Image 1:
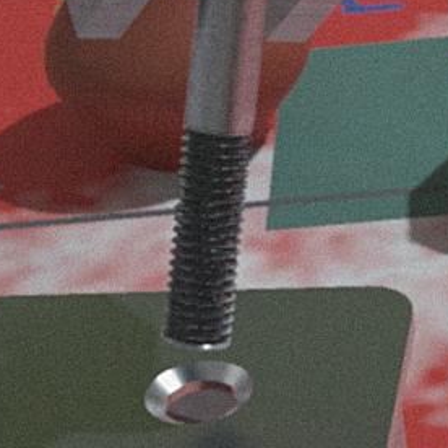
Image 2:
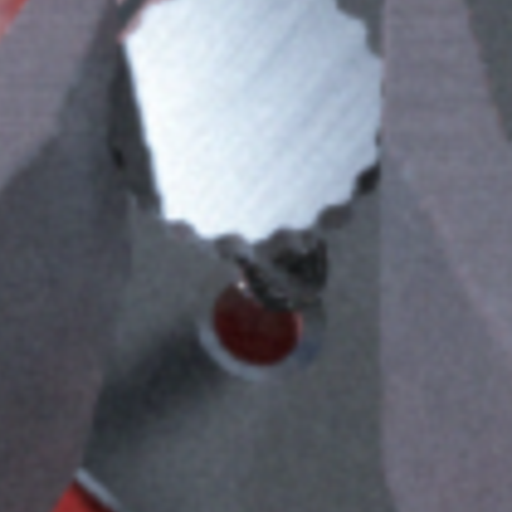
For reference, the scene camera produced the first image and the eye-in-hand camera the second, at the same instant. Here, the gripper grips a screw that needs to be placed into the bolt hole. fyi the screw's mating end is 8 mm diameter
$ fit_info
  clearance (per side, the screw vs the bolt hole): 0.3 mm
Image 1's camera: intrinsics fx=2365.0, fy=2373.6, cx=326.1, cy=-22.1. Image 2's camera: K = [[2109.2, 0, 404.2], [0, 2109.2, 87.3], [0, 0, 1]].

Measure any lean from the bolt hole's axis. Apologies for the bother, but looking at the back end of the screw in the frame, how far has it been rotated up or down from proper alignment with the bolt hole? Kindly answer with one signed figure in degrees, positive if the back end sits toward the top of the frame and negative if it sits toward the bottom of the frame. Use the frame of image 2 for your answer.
-8°
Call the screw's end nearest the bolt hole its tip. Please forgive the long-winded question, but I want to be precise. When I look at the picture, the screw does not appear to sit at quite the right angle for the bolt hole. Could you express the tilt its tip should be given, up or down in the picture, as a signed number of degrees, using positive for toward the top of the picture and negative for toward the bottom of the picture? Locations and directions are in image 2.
-8°
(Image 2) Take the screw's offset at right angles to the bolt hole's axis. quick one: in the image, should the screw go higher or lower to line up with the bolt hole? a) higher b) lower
b
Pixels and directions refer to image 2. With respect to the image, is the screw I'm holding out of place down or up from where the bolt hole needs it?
up
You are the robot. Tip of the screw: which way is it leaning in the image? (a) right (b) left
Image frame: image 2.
a
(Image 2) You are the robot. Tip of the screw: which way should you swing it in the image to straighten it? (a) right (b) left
b
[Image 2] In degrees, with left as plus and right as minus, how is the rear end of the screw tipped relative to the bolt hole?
+19°
